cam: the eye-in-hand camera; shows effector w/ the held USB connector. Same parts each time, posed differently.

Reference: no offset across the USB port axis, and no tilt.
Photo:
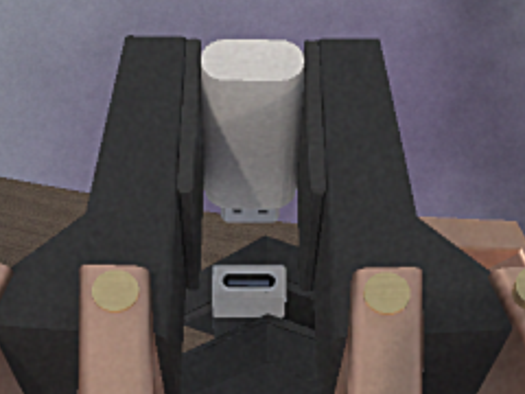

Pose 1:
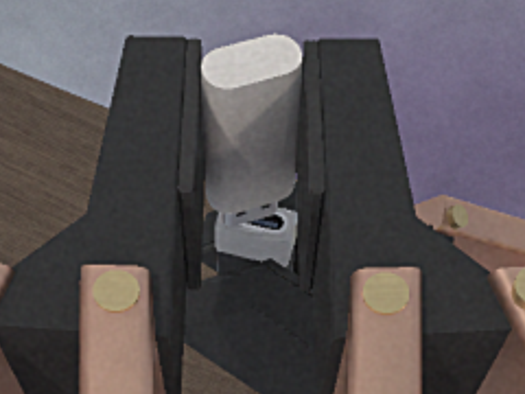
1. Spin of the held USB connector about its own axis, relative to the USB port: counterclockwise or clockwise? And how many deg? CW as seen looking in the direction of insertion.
Counterclockwise, 34.9 deg
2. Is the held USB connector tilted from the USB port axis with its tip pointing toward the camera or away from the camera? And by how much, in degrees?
0.0 deg
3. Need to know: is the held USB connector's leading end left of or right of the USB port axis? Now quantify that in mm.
Left, 1.0 mm
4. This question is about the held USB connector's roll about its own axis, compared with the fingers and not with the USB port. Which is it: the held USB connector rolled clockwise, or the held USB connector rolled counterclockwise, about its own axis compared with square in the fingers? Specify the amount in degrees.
Counterclockwise, 20.0 deg
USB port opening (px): x=256, y=218
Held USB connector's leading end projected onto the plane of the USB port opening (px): x=249, y=238
